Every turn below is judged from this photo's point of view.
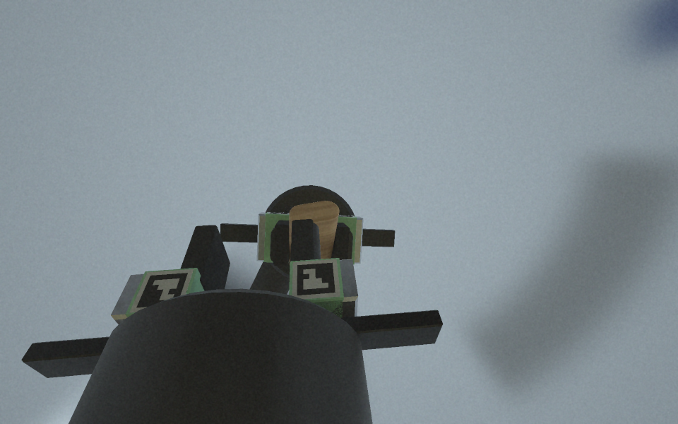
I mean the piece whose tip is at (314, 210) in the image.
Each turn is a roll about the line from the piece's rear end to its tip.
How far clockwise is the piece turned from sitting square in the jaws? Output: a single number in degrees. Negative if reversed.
-16
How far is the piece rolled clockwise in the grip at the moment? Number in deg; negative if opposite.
-16
